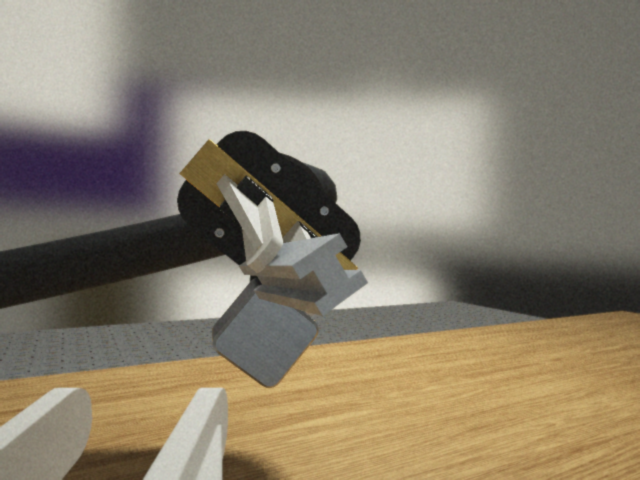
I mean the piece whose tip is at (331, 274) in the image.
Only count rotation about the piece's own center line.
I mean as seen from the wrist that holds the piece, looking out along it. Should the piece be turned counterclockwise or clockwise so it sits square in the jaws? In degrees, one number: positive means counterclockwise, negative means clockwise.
-19
